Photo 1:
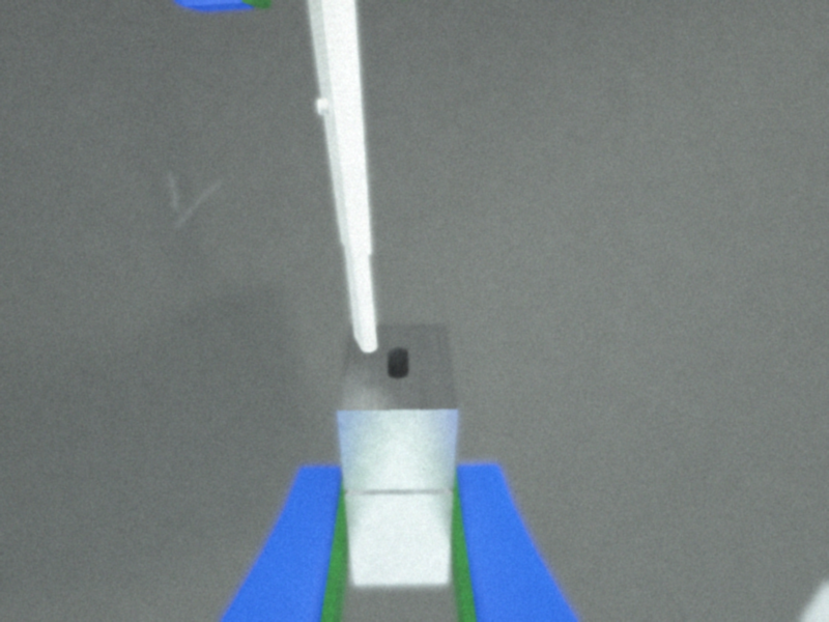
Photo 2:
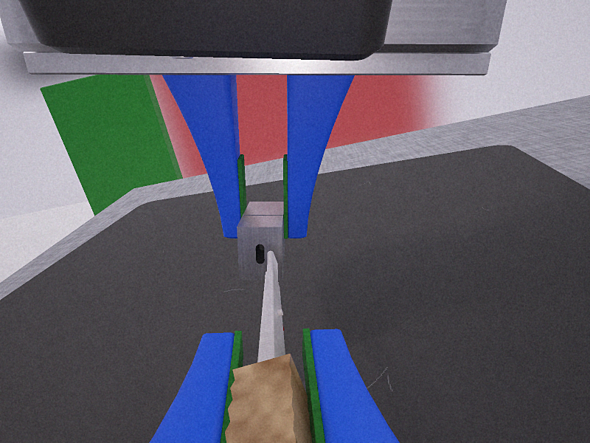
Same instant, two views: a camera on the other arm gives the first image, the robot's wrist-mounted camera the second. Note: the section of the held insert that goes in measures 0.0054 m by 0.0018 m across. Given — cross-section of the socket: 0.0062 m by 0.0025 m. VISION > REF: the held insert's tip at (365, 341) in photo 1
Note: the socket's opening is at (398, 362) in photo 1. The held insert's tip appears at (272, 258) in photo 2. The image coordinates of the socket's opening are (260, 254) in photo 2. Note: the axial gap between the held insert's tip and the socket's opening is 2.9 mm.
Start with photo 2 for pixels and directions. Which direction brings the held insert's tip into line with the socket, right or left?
left
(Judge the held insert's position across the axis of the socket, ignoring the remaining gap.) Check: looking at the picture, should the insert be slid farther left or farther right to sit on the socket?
Farther left
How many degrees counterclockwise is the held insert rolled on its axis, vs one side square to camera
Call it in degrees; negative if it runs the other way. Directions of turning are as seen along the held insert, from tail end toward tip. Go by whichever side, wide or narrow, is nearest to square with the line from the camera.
18.0
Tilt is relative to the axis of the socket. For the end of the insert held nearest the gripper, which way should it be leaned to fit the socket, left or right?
left
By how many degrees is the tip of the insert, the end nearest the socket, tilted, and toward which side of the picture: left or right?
4.5° to the left
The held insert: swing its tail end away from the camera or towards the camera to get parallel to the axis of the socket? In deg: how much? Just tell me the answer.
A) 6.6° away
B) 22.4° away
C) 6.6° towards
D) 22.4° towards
C
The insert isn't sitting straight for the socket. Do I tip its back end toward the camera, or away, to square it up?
Toward
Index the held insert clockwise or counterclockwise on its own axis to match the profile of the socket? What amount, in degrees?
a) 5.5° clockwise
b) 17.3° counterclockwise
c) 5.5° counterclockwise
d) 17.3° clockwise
d
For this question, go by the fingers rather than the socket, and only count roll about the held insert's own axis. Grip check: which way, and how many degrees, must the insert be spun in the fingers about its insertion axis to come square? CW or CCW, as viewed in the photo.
CW 17.3°
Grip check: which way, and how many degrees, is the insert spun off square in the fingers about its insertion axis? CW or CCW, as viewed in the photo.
CCW 17.3°
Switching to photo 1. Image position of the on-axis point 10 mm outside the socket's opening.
(396, 289)
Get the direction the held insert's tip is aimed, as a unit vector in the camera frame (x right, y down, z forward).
[0.05, 0.91, 0.42]
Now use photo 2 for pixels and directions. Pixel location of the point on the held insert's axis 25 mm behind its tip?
(272, 312)
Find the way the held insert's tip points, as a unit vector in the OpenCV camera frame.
[-0.06, -0.40, 0.92]
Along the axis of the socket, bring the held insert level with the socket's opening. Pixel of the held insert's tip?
(273, 254)
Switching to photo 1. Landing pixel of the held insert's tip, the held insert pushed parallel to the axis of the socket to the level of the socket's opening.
(366, 361)
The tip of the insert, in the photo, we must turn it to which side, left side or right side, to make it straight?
left
